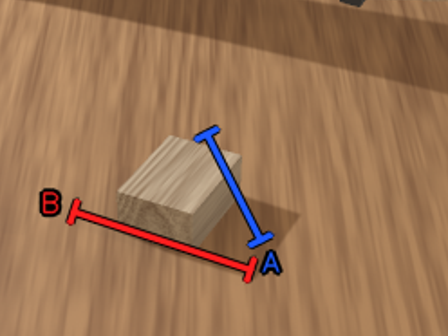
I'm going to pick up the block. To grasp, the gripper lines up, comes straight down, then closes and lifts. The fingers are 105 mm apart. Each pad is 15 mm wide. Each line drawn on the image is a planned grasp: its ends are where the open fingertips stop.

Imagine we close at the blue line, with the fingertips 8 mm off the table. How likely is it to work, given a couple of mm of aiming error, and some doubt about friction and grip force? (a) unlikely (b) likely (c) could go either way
a
